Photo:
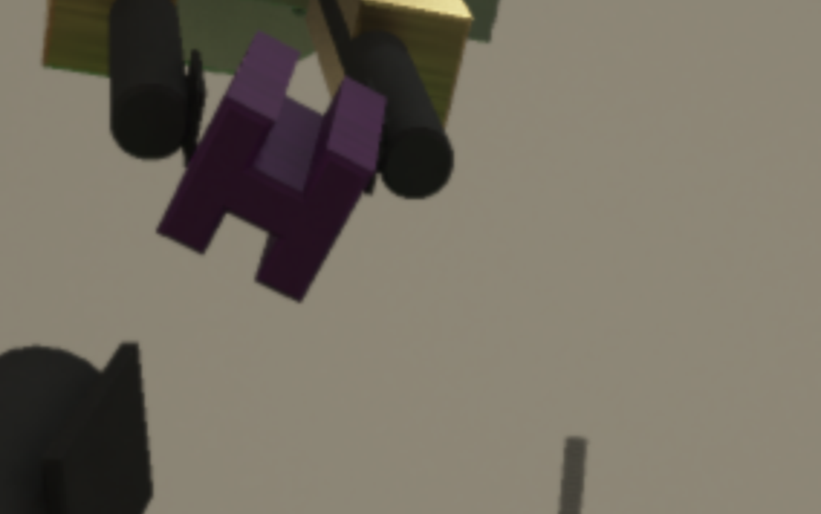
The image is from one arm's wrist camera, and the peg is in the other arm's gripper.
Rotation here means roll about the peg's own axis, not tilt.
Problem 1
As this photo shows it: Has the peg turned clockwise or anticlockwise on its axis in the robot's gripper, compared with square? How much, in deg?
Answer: 16 degrees clockwise

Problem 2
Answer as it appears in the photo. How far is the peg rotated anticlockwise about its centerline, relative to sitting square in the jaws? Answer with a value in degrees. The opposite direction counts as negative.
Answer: -16

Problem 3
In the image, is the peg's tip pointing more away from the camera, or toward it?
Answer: Toward

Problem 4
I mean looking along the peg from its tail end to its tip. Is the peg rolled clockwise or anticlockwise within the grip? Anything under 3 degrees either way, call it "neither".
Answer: Anticlockwise
